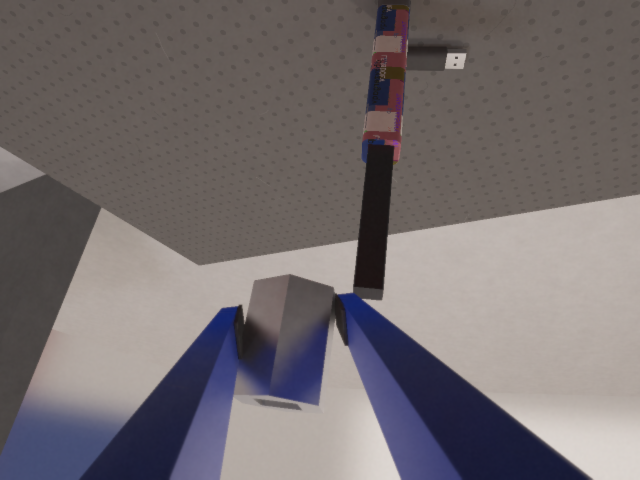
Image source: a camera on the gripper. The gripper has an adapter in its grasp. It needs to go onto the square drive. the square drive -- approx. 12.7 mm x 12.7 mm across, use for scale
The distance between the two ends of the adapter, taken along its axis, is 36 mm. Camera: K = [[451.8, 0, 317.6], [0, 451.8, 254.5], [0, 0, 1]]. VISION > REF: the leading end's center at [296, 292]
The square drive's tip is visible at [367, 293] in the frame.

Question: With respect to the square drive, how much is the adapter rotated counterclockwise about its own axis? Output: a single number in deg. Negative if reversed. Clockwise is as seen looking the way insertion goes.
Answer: 2
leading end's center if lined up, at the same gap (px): [364, 336]
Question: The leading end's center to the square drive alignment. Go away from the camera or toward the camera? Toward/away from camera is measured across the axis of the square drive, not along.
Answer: away
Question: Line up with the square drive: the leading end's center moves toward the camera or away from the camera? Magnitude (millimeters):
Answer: away, 39.6 mm
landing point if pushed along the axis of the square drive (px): [305, 242]
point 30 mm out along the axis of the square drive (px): [361, 364]
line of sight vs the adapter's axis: 69°
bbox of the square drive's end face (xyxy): [352, 286, 383, 300]
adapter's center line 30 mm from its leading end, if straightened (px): [281, 384]
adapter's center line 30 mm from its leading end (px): [281, 384]
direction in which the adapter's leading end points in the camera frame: [0.13, -0.89, 0.44]
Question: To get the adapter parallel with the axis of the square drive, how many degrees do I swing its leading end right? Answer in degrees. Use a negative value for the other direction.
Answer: 0
